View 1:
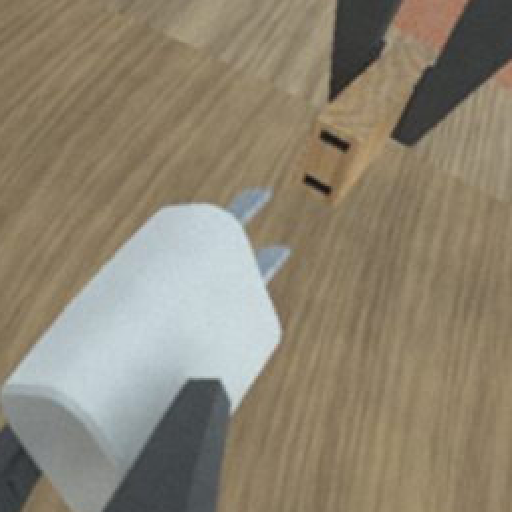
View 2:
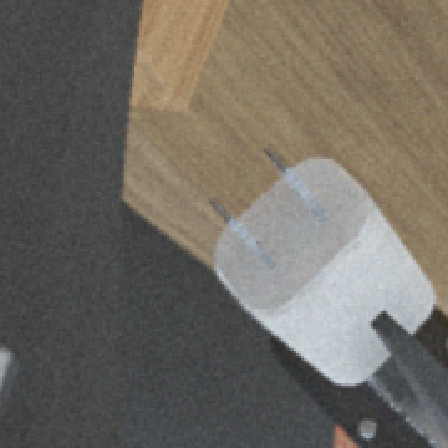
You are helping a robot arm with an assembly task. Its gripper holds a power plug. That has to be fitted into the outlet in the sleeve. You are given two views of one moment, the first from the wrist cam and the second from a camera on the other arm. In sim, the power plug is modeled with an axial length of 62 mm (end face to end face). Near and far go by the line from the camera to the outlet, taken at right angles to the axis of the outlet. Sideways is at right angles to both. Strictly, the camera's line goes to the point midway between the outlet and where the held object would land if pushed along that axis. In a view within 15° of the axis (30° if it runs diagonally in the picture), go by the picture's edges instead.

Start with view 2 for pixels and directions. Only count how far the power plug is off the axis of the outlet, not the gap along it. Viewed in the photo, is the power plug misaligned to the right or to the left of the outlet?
Left
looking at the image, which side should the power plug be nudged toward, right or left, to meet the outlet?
right
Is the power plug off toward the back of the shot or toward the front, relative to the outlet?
Toward the front
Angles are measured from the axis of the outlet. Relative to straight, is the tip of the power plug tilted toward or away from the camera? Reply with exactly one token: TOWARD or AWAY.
TOWARD
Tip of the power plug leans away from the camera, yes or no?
No
